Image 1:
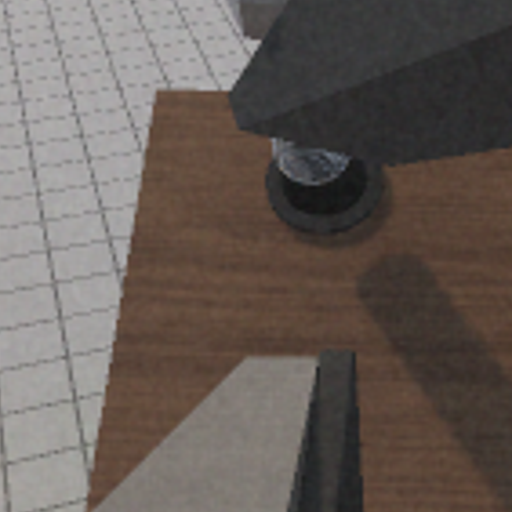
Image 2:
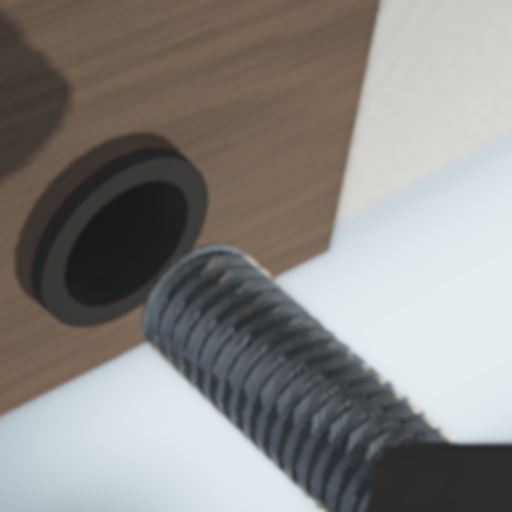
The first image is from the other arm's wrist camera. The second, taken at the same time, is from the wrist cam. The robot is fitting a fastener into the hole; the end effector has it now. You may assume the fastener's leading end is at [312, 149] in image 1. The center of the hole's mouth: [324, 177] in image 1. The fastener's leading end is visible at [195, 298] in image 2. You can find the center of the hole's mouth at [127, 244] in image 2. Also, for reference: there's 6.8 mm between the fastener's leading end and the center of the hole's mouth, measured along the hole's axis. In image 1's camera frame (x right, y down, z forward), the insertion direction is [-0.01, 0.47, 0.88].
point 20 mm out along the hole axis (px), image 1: [309, 92]
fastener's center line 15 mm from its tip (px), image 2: [320, 413]
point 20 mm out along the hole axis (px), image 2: [306, 415]
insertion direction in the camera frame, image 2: [-0.69, -0.65, 0.32]
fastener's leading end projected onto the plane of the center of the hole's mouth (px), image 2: [136, 243]
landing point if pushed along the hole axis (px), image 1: [317, 175]
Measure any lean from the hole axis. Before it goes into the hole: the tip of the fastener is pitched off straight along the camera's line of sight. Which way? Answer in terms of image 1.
Away from the lens
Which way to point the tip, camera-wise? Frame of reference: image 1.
Toward the camera.
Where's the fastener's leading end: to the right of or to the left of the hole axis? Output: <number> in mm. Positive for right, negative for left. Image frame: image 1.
-1
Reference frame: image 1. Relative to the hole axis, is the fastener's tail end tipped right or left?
right
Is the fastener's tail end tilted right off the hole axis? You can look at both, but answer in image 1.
yes
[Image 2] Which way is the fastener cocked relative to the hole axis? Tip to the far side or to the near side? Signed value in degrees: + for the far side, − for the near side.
10.1
